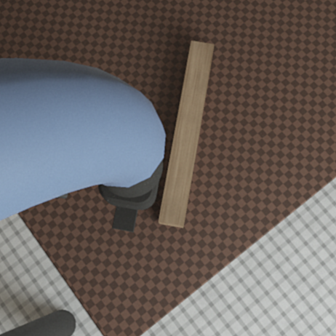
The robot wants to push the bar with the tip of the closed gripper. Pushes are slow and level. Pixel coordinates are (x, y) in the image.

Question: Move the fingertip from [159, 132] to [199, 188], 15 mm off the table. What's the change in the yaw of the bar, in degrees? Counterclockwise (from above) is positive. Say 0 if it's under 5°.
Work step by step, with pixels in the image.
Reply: In the image, it goes mostly down.
The center of mass is at [187, 132].
The push's line passes left of the center of mass.
Pushing down, left of the center of mass, turns it counterclockwise.
Answer: 20
